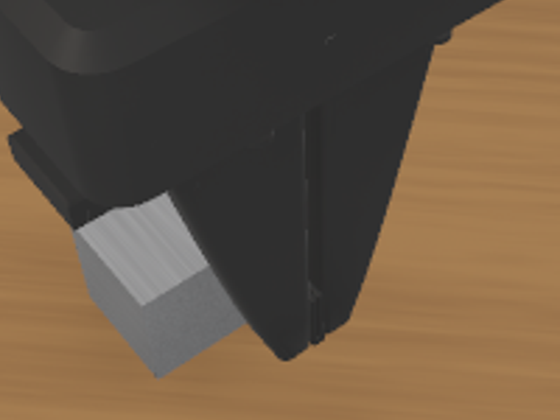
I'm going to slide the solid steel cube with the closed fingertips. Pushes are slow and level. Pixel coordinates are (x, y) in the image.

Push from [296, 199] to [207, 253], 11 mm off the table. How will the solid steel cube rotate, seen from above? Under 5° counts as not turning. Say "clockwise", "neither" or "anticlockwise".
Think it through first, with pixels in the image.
In the image, it goes mostly left.
The center of mass is at [169, 267]. Projected to the push's height, it's at [170, 275].
The push's line passes through the center of mass.
Pushing left, through the center of mass, slides it with almost no turn.
Answer: neither
